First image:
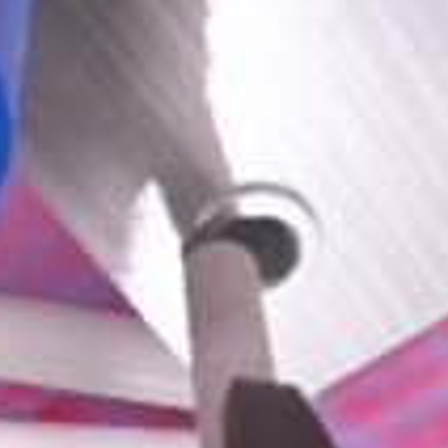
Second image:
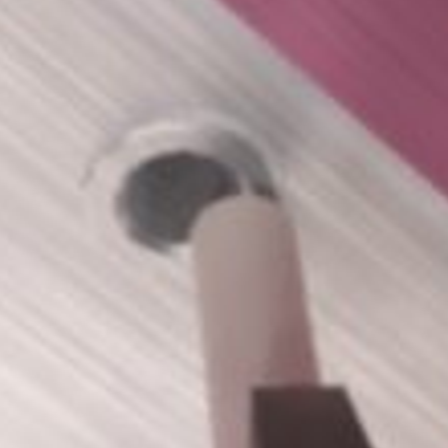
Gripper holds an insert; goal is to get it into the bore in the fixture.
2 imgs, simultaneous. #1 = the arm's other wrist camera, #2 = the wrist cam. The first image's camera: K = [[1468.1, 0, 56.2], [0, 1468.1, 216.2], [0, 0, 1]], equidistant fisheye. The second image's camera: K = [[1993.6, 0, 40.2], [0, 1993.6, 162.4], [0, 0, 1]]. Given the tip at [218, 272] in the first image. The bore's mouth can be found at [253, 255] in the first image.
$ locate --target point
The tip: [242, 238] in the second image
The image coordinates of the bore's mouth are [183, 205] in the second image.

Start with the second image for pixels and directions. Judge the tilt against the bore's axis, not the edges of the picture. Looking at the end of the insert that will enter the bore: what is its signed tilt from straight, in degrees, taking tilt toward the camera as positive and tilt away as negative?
-2.5°

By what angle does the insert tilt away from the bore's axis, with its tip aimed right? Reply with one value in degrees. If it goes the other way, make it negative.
-4.5
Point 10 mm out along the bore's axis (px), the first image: [274, 317]
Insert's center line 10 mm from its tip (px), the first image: [228, 340]
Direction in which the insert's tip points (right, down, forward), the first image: [0.00, -0.58, 0.82]
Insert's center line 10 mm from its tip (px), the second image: [255, 331]
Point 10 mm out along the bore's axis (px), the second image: [181, 298]
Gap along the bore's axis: 0.0035 m
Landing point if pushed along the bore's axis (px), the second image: [242, 206]
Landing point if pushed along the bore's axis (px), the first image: [212, 251]
